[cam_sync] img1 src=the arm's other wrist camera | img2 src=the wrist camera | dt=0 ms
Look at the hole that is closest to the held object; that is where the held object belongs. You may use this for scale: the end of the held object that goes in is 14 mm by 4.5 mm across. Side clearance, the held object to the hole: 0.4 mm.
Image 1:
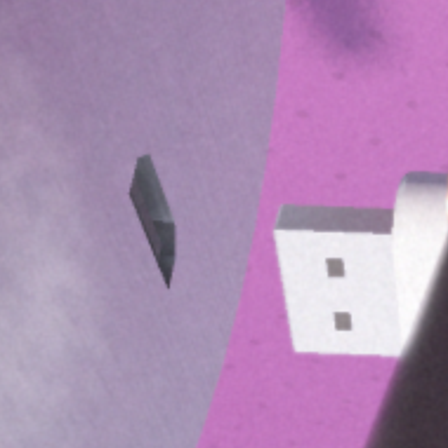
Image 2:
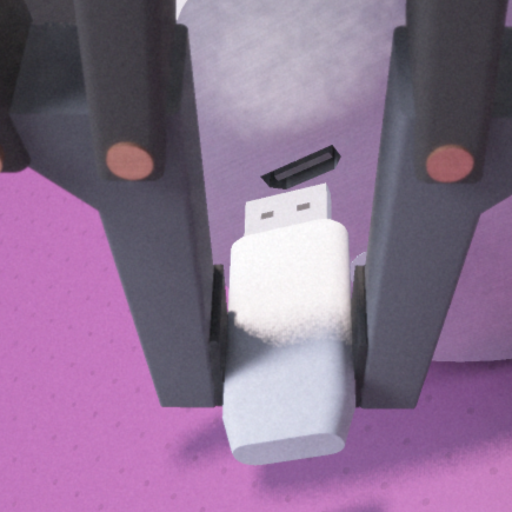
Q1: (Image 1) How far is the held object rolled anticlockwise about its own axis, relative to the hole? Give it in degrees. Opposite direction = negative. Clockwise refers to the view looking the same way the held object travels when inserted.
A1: -12.2
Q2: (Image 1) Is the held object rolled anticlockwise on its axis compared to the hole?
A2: No
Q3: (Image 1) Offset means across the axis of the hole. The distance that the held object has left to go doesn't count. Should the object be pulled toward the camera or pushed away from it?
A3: pushed
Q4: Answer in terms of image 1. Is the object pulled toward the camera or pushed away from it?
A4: pulled
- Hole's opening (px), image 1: [156, 216]
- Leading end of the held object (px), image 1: [288, 271]
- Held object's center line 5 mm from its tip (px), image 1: [353, 273]
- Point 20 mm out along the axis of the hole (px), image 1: [411, 226]
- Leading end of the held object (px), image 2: [289, 200]
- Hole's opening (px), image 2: [303, 170]
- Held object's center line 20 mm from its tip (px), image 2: [289, 296]
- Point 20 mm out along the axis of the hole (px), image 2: [303, 257]
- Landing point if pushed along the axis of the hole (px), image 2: [290, 153]
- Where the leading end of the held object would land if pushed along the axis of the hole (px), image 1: [144, 265]
